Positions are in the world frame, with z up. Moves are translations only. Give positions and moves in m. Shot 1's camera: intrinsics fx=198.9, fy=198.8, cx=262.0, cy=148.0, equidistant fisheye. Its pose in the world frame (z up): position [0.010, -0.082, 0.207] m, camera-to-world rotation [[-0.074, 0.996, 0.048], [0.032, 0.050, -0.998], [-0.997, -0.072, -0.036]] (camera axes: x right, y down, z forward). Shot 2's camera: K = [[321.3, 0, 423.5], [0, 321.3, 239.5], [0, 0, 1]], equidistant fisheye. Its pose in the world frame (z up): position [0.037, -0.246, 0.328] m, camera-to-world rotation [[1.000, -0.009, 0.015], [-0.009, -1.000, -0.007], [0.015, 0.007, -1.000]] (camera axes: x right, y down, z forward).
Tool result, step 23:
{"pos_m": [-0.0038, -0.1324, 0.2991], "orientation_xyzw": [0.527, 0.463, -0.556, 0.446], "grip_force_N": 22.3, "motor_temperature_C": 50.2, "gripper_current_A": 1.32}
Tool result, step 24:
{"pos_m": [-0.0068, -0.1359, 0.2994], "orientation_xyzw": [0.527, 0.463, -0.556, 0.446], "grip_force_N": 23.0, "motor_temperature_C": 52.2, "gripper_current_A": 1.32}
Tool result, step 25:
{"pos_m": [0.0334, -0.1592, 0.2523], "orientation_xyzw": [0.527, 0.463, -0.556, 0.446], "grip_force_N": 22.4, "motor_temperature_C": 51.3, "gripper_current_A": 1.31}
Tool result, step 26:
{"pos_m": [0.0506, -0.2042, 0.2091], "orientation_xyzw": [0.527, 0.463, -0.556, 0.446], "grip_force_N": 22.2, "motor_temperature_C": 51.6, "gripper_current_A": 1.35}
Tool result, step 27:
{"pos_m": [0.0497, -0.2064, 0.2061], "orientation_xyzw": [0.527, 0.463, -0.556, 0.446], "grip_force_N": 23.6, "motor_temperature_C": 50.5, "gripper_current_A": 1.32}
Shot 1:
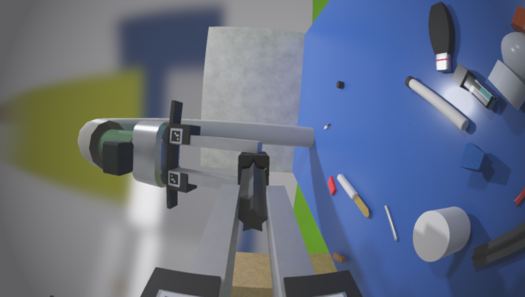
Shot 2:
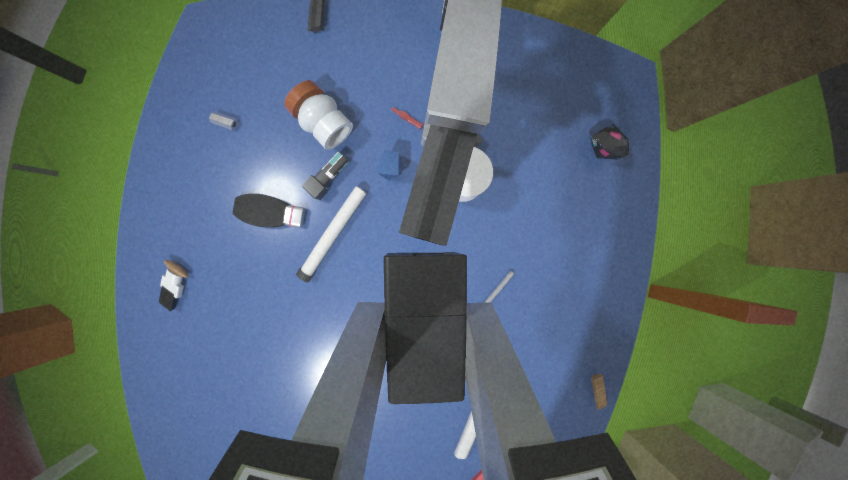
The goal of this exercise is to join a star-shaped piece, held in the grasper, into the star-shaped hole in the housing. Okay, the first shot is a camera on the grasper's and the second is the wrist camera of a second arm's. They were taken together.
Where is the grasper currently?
[0.0497, -0.2064, 0.2061]
